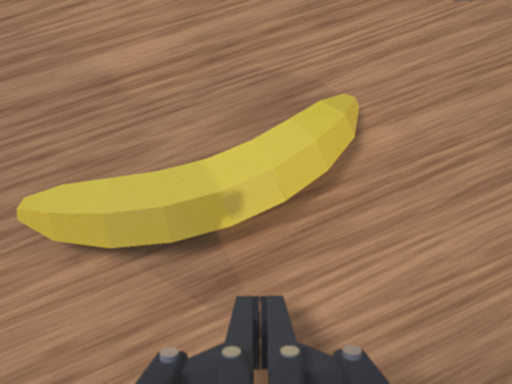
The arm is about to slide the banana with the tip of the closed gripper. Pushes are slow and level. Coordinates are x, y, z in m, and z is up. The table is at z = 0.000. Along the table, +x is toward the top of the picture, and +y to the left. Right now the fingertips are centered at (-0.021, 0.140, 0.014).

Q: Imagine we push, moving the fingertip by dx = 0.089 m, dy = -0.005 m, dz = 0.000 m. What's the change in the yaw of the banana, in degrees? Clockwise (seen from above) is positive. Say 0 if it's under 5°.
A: -34

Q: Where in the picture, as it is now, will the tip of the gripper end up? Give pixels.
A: (270, 109)

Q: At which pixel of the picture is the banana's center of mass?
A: (212, 181)

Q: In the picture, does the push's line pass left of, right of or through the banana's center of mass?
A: Right of it
